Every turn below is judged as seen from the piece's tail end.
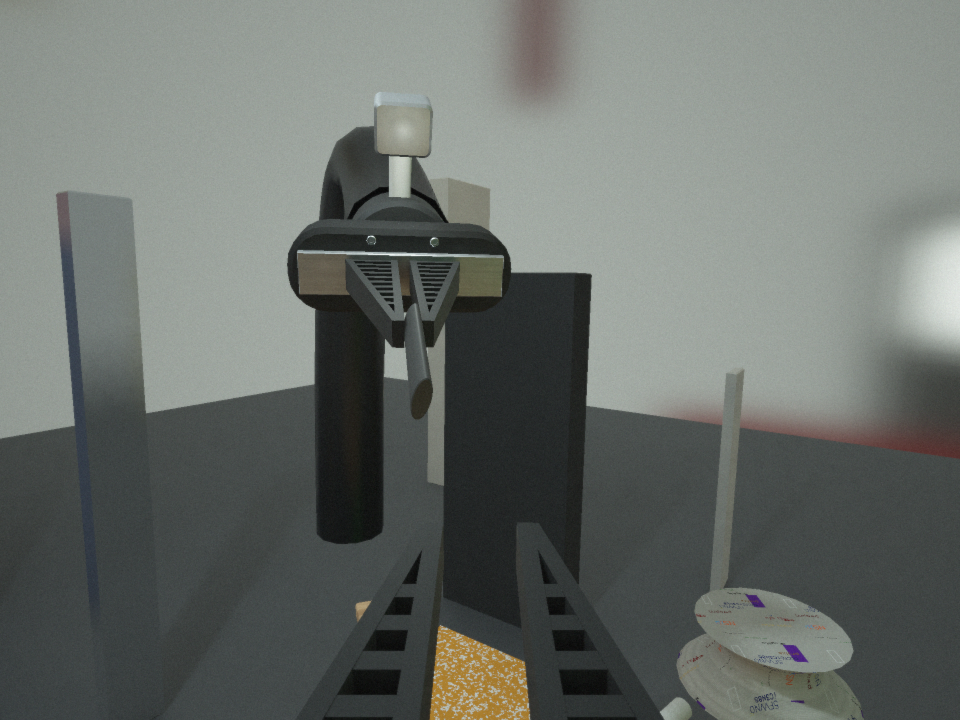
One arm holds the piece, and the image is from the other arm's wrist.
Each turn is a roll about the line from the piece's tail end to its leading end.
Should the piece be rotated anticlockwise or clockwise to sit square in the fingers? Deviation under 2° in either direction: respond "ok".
clockwise
